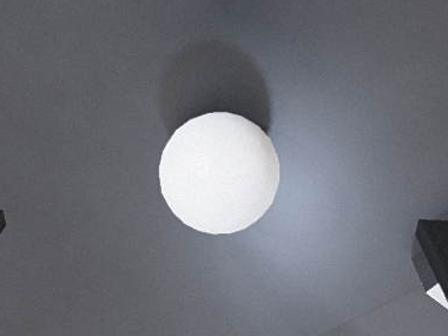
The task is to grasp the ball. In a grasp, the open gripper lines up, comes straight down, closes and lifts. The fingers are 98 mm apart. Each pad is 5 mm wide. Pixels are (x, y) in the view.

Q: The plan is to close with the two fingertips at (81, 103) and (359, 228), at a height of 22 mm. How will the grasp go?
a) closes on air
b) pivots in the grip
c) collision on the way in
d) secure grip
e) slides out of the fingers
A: d
